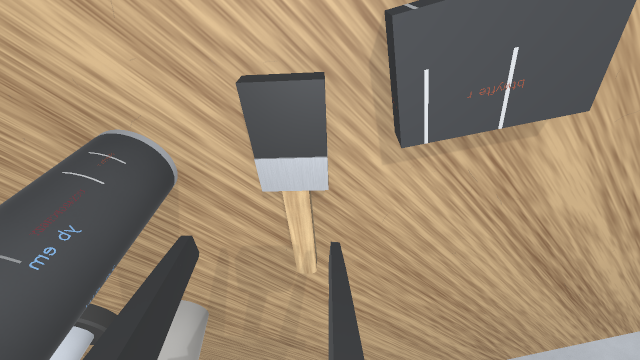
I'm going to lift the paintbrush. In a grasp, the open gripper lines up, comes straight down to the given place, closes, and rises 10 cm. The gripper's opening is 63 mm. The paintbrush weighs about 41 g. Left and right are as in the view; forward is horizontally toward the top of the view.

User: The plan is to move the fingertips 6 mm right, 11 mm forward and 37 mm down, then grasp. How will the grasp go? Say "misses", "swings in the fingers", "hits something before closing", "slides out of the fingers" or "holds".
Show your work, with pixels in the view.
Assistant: Open fingertips: (226, 178) and (339, 183)
Their height above the table: 30 mm
Way in: clear.
Between the pads: nothing. They close 17 mm short of it.
Answer: misses
